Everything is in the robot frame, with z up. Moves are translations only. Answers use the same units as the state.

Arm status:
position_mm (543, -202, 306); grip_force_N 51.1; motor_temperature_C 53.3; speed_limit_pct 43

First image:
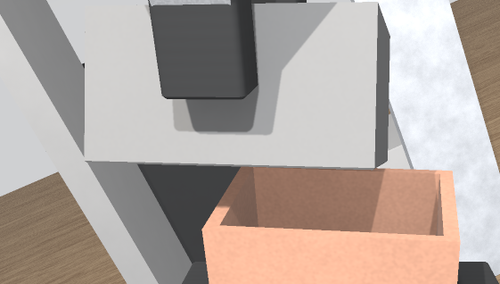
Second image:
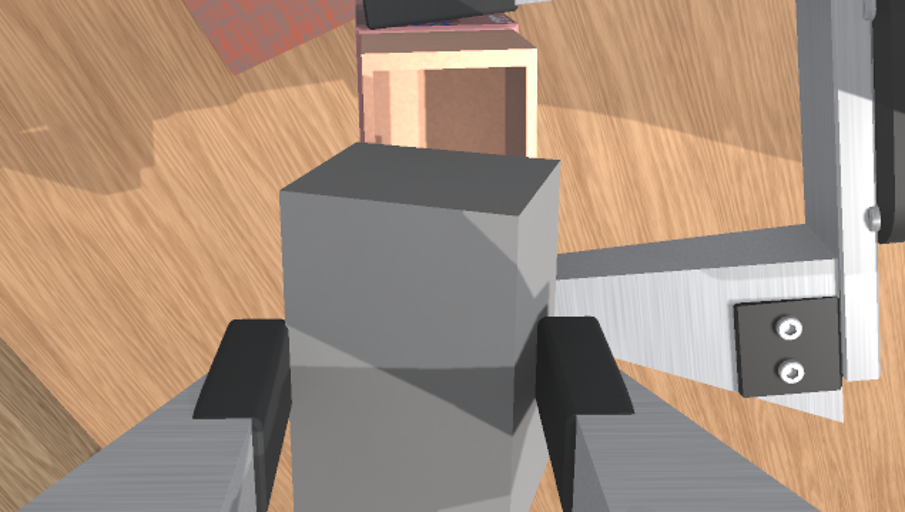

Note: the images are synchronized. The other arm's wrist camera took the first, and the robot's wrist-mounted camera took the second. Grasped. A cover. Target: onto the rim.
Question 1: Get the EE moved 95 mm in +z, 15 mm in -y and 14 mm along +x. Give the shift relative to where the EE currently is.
(14, -15, 95)
